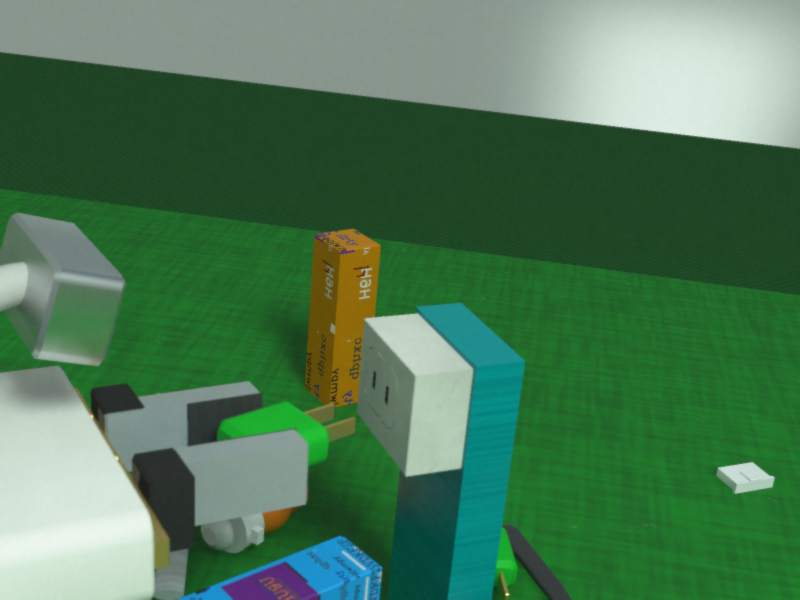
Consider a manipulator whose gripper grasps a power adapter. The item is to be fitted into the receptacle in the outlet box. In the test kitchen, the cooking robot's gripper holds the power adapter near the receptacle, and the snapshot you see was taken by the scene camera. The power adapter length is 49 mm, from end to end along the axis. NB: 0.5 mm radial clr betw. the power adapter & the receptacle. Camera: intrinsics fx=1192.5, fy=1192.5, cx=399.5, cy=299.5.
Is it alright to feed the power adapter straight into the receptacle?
No. Tilt the power adapter's tail end 9 degrees toward the top of the picture and 17 degrees away from the viewer, pivoting on its tip. Shift the power adapter 9.7 mm toward the top of the picture and 5.5 mm toward the viewer. Then slide it straight in.
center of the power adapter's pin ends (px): (343, 417)
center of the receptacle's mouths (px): (380, 387)
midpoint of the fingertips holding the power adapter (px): (278, 439)
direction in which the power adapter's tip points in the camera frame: [0.74, -0.19, 0.64]
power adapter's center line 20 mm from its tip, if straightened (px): (293, 424)
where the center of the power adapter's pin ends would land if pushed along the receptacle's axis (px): (378, 413)
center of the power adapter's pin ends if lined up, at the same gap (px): (345, 391)
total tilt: 19 degrees
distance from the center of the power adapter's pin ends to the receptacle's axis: 11.2 mm
